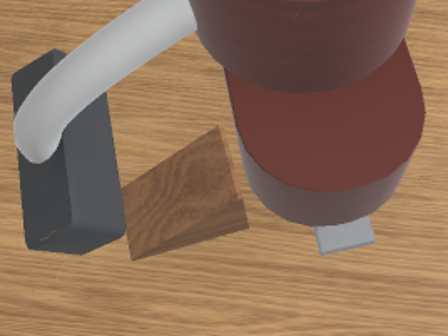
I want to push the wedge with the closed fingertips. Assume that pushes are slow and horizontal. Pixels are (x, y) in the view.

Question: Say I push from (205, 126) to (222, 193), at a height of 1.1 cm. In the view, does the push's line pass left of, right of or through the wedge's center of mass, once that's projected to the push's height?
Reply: Right of it

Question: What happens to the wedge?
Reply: It slides, and turns clockwise by about 30° (seen from above).
